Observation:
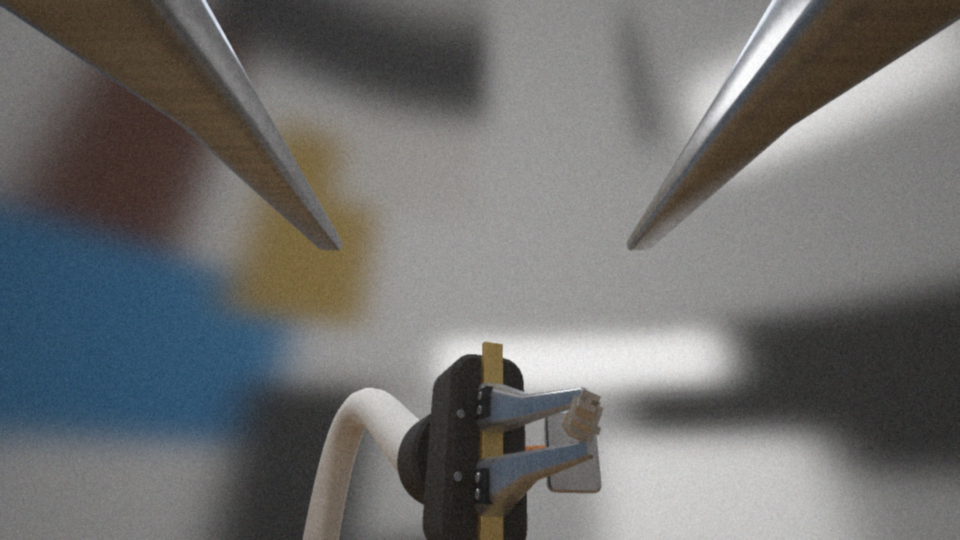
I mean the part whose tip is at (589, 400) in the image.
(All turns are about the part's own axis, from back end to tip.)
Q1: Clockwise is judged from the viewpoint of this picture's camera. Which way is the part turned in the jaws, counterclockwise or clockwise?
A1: Clockwise
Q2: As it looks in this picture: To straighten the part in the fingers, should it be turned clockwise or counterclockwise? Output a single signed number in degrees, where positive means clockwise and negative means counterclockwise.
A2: -25
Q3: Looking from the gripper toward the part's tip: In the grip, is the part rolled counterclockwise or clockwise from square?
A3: Counterclockwise
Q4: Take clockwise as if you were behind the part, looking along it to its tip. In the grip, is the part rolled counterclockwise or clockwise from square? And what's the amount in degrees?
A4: Counterclockwise, 25 degrees
